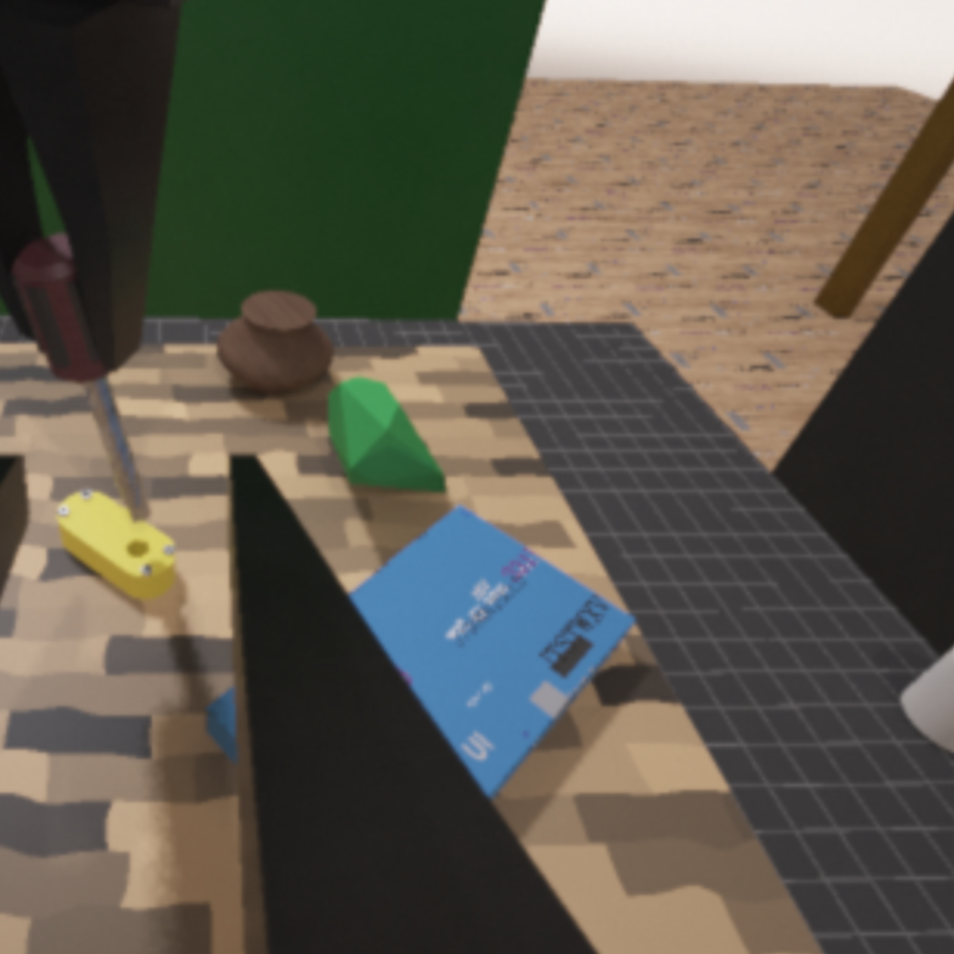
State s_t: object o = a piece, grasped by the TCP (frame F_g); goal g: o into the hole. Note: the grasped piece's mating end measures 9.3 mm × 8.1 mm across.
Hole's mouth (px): (137, 548)
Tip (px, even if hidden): (140, 515)
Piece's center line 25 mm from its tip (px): (126, 472)
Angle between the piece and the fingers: 8 degrees
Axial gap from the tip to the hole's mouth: 18.5 mm
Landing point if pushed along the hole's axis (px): (141, 545)
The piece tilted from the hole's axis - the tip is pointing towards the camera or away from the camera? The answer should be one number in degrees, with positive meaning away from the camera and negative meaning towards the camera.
1
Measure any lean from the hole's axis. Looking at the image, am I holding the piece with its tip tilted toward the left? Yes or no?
No
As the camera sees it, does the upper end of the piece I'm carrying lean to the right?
No
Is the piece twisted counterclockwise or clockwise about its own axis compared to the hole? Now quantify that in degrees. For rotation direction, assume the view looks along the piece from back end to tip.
Hard to tell from this view: probably between 21 degrees clockwise and 22 degrees counterclockwise. I'd look again from closer, or from another side.
